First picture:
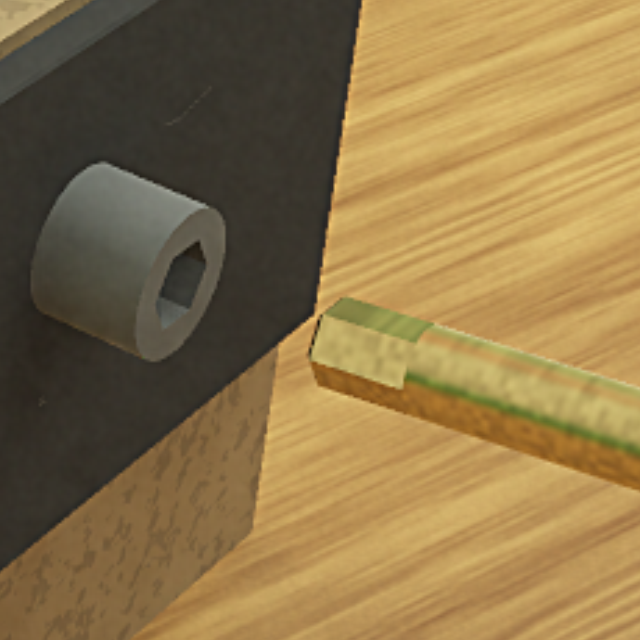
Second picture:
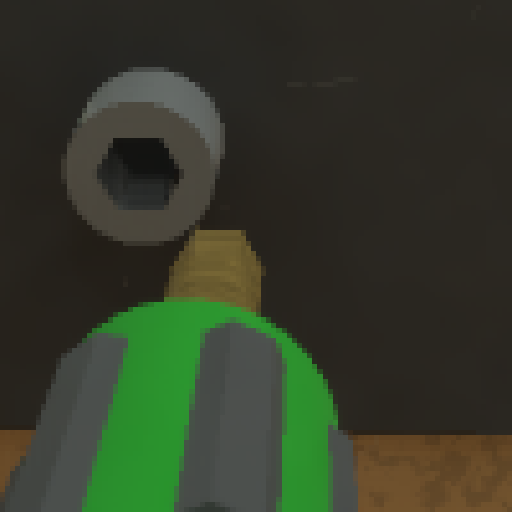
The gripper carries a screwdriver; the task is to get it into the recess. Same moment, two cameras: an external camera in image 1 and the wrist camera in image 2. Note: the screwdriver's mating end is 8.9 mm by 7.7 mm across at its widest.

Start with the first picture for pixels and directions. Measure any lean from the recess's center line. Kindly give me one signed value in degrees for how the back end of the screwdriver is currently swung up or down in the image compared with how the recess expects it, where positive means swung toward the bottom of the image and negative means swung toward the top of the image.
-5.6°

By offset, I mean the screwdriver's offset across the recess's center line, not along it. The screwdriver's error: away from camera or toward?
Away from the camera.

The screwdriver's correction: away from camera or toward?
Toward the camera.

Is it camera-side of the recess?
No.
